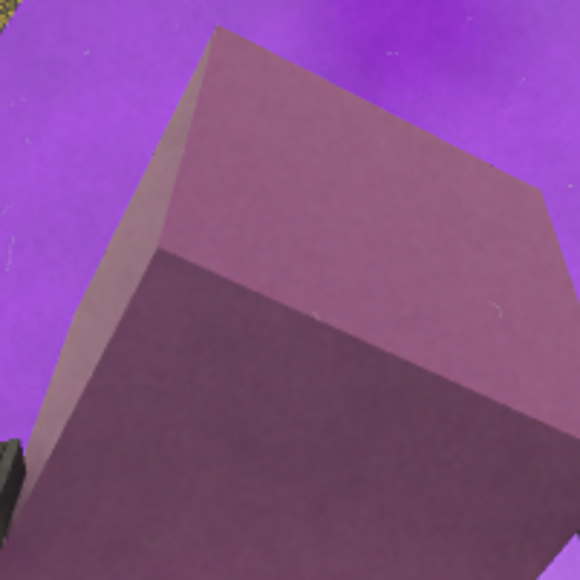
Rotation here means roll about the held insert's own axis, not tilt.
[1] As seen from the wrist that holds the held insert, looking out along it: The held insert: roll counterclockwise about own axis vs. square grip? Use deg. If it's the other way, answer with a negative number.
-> -28
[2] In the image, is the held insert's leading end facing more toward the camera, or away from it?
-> Away
